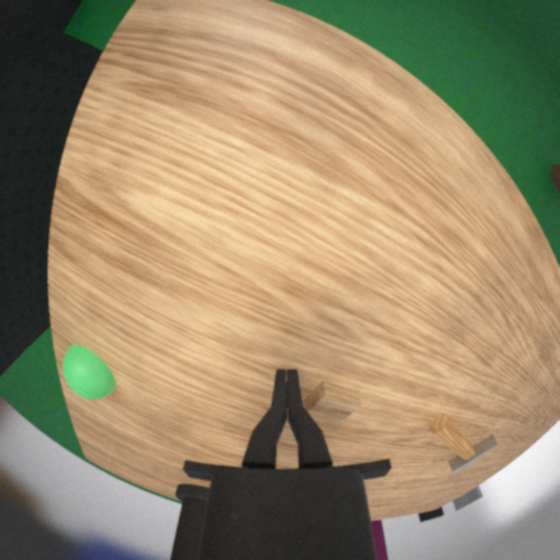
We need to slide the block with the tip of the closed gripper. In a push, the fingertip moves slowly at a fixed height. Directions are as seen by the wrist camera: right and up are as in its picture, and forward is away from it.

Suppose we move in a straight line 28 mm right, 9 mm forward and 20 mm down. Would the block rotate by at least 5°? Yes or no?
Yes

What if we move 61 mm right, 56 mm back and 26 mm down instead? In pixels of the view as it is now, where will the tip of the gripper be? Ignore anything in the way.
[415, 457]

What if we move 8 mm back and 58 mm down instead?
[286, 459]

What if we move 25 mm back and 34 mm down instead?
[287, 447]

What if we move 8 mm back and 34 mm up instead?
[287, 326]

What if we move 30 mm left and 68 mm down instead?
[242, 460]
